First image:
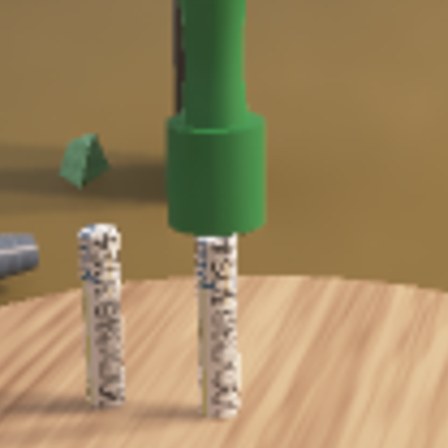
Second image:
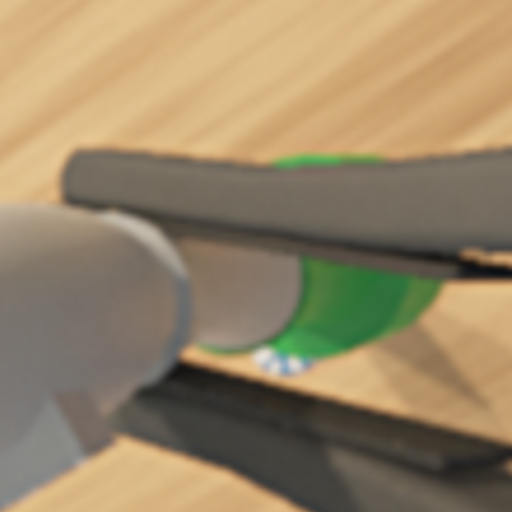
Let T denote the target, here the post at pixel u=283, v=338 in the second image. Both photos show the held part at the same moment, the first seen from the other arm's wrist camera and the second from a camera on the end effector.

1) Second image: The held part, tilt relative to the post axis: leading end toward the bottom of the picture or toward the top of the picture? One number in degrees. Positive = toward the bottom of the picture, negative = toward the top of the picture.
0

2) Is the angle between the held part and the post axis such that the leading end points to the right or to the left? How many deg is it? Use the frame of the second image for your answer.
0°

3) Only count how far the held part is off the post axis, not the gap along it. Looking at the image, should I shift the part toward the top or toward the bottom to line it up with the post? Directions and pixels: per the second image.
Shift it toward the bottom of the image.

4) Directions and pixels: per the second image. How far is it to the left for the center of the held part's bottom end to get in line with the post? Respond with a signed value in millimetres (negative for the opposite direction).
8.5
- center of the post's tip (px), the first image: [215, 235]
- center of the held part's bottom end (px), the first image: [216, 222]
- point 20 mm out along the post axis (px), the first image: [213, 127]
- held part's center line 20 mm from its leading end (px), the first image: [214, 108]
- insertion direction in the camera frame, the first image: [0.05, 0.93, 0.37]
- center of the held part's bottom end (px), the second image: [358, 245]
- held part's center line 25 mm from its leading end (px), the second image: [284, 262]
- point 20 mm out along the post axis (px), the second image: [220, 363]
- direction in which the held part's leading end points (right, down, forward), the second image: [0.46, 0.00, 0.89]
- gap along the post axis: 6.3 mm
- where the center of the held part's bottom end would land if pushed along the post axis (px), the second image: [373, 241]
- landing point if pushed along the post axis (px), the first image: [217, 257]

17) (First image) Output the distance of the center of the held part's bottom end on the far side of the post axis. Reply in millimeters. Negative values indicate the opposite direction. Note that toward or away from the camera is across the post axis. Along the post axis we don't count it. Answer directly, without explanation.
-12.8

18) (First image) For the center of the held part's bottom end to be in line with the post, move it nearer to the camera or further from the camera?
further
